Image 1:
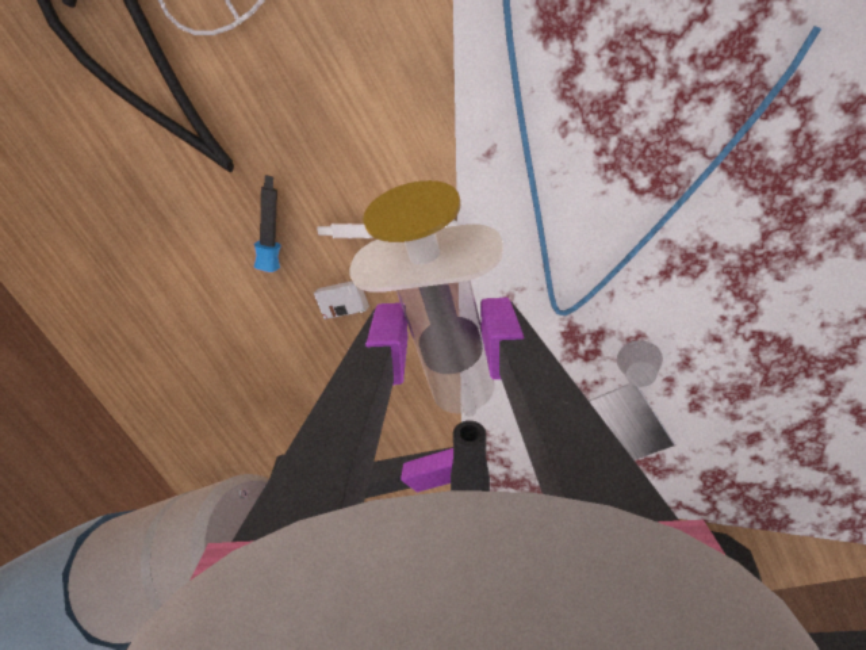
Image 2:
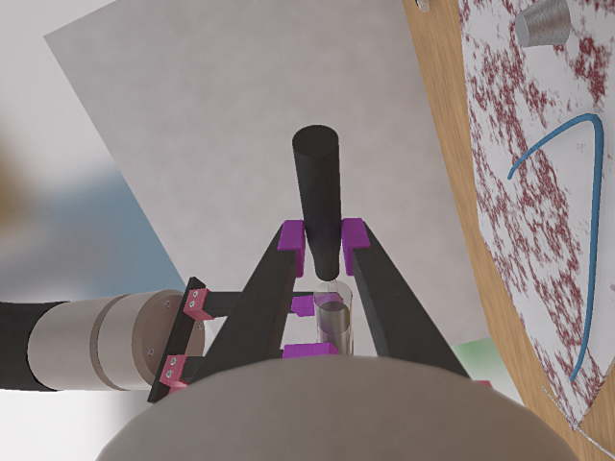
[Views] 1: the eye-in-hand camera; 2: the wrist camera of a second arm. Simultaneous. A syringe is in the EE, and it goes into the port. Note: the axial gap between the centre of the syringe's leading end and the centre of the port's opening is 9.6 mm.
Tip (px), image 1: [470, 411]
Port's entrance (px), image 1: [469, 433]
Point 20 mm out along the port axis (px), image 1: [469, 396]
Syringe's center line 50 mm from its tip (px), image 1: [439, 304]
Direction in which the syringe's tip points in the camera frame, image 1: [0.22, 0.72, 0.66]
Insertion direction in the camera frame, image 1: [0.04, 0.73, 0.68]
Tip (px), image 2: [332, 280]
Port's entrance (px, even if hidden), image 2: [327, 271]
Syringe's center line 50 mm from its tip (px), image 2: [334, 333]
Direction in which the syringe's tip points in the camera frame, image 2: [-0.06, -0.72, -0.69]
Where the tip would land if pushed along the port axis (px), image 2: [331, 270]
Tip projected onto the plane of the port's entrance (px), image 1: [470, 428]
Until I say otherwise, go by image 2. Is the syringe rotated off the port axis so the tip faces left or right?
Right
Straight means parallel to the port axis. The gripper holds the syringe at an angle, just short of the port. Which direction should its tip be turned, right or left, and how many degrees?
Left, 2 degrees
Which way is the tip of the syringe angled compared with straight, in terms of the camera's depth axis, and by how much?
Away from the camera, 10°
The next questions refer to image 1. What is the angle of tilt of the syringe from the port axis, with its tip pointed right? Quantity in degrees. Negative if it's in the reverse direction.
10
